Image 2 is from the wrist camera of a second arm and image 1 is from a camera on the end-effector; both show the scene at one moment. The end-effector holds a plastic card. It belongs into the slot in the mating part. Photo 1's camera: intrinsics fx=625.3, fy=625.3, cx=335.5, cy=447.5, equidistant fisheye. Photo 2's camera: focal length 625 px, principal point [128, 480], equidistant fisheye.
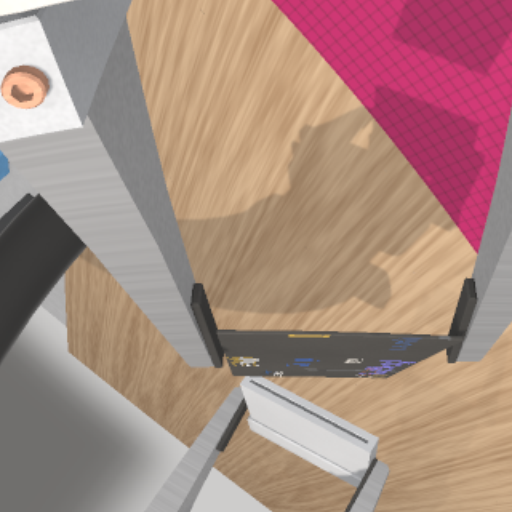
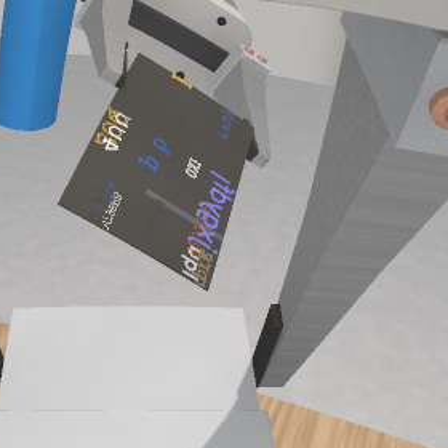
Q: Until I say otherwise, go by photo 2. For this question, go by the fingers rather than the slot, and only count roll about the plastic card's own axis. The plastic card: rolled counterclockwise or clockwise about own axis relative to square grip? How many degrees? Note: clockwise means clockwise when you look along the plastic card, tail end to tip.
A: clockwise, 1 degree
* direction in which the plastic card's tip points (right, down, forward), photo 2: [-0.28, 0.91, -0.30]
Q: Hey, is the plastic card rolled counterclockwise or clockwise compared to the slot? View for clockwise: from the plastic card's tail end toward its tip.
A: counterclockwise
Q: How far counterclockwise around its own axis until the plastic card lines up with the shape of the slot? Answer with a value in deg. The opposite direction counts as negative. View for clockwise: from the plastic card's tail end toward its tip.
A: -31
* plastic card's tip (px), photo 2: [135, 247]
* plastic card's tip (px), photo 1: [310, 375]
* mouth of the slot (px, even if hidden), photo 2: [128, 316]
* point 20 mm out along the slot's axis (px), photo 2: [128, 269]
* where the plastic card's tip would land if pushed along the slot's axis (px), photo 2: [136, 318]
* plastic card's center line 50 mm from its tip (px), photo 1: [325, 356]
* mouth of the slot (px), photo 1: [307, 410]
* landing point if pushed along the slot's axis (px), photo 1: [313, 411]
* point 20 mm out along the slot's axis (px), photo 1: [305, 388]
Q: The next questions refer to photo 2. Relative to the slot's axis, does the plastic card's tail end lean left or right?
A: right
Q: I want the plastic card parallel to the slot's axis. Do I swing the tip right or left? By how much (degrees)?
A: right, 17 degrees
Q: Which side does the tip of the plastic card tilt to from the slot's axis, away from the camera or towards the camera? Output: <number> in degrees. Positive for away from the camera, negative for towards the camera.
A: 14
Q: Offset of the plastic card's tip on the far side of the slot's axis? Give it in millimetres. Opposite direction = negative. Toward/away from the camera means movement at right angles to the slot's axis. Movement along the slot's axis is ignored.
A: 0.8
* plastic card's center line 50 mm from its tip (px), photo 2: [175, 145]
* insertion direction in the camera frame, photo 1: [0.01, 0.34, 0.94]
